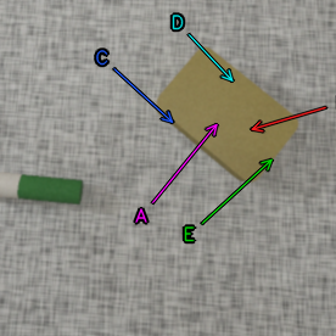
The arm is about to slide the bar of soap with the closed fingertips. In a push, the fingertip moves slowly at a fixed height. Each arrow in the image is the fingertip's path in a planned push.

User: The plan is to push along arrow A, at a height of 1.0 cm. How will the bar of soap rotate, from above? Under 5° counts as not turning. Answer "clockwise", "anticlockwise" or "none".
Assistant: none
